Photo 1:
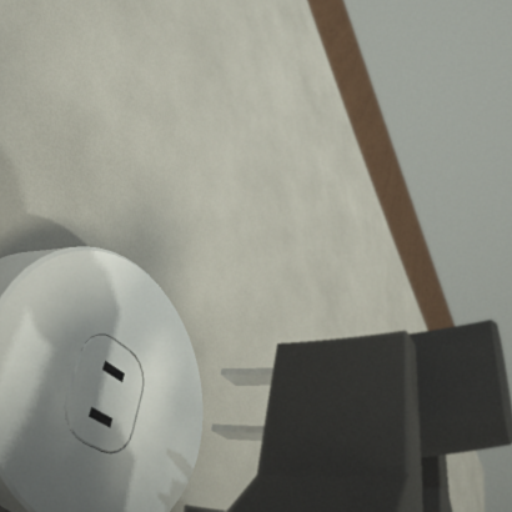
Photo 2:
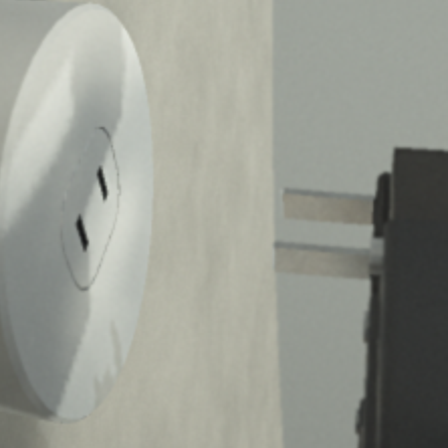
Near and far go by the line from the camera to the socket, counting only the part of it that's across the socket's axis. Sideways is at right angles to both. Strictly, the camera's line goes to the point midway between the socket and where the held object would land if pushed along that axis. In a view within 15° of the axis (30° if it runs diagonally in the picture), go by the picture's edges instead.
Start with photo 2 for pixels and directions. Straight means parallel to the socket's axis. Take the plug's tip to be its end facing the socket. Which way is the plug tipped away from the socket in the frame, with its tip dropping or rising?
rising
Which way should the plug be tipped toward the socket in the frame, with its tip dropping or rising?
dropping
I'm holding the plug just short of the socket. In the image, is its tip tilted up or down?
Up
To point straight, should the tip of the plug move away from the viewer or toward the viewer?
away
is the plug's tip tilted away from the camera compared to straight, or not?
no
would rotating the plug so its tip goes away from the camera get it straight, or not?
yes
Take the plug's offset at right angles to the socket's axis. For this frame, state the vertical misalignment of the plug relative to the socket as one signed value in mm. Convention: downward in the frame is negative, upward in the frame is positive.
-0.7 mm
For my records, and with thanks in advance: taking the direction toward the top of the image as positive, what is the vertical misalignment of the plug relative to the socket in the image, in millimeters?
-0.7 mm
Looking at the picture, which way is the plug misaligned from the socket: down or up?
Down
